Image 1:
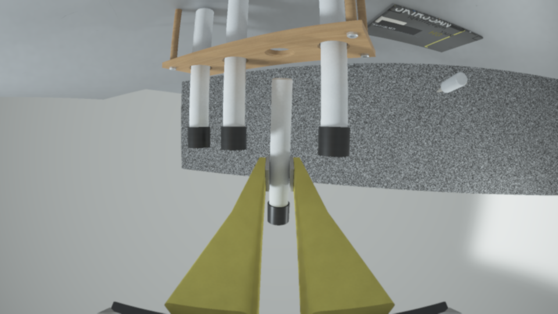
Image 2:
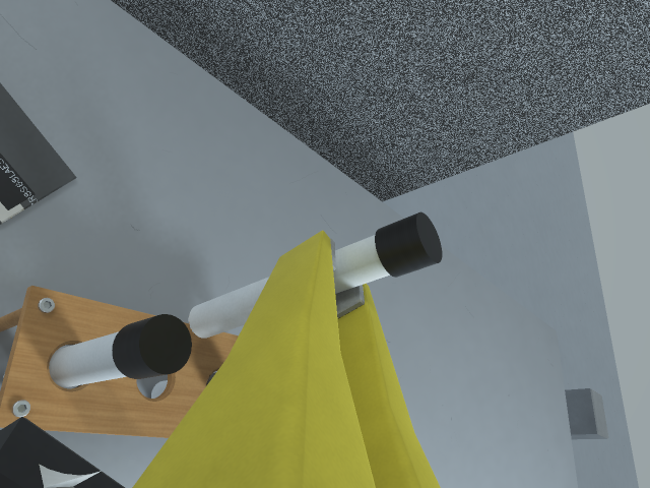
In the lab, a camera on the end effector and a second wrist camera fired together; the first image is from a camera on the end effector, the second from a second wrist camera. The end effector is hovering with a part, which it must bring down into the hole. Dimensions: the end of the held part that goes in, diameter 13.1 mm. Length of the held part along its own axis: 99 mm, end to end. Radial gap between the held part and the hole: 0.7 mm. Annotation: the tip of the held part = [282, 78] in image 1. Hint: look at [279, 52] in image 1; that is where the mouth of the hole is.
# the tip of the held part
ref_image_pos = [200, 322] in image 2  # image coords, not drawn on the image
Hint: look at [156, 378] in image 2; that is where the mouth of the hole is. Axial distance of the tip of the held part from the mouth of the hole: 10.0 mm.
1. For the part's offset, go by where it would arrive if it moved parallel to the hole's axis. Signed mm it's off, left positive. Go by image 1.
-1.8 mm
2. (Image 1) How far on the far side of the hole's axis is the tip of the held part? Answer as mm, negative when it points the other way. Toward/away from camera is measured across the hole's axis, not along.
23.6
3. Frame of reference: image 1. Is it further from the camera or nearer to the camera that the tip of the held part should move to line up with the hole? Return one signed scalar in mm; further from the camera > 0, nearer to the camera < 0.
-23.6
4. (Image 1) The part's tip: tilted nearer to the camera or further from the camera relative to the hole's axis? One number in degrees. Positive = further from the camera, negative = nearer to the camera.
-8
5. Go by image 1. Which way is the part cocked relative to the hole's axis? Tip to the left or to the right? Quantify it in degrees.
Right, 1°
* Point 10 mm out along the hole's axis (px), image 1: [279, 70]
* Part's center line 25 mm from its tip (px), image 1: [281, 117]
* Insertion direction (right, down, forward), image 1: [0.01, -1.00, -0.10]
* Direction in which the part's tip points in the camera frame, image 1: [0.03, -0.97, -0.24]
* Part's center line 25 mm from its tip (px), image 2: [247, 304]
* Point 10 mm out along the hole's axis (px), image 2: [171, 375]
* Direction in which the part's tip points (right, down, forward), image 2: [-0.80, 0.33, 0.51]
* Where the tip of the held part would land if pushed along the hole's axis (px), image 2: [185, 326]
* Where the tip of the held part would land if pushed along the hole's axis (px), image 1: [282, 63]
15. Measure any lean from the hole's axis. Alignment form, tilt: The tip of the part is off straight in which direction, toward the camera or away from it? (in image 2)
The tip is off straight by 7° toward the camera.
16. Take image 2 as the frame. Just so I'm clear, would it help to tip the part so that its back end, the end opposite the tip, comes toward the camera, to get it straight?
Yes
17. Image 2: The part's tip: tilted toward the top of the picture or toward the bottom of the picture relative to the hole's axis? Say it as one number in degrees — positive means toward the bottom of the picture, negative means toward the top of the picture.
4
